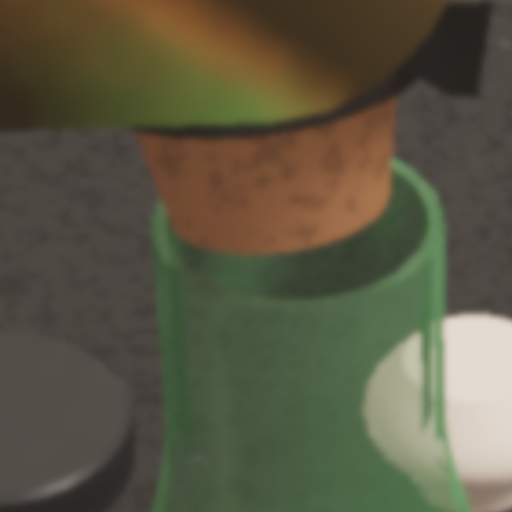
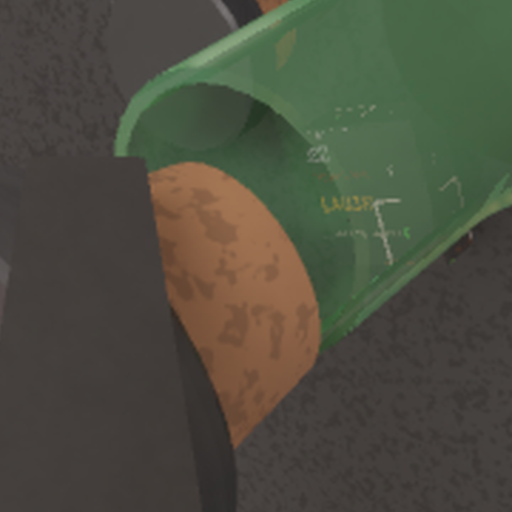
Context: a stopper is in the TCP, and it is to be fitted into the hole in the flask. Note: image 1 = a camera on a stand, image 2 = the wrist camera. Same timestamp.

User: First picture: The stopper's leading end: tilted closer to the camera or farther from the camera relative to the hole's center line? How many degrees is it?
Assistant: 10° closer

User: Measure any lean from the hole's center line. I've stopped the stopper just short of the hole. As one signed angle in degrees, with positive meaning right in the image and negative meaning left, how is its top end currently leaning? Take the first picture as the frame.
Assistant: -5°

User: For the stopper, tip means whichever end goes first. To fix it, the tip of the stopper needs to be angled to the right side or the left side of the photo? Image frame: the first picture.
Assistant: It needs to be angled to the left side.

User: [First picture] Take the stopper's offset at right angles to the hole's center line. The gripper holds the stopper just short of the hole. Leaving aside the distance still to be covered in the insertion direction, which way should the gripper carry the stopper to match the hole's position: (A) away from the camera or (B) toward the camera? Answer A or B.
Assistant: A

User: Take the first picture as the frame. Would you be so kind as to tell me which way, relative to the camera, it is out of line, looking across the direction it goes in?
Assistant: Toward the camera
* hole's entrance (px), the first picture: (297, 221)
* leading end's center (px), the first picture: (279, 204)
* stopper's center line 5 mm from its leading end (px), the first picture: (273, 164)
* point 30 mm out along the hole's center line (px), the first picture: (288, 2)
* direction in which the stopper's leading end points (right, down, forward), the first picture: [0.07, 0.85, 0.52]
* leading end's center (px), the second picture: (231, 275)
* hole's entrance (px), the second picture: (232, 221)
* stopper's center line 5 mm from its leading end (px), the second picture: (194, 298)
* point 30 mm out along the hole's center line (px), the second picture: (32, 362)
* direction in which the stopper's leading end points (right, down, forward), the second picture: [0.79, -0.50, 0.35]
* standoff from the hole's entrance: 6 mm
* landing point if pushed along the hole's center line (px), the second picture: (264, 250)
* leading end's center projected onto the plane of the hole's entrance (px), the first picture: (281, 243)

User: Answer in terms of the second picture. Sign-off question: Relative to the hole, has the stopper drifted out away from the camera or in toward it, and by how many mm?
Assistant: In toward the camera, 1 mm

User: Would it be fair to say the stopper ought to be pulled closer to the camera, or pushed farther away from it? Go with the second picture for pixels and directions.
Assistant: pushed

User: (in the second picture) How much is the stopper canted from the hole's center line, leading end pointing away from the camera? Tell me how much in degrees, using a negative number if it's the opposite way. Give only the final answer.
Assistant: -10

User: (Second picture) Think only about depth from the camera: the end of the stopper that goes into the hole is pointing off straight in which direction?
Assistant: Toward the camera
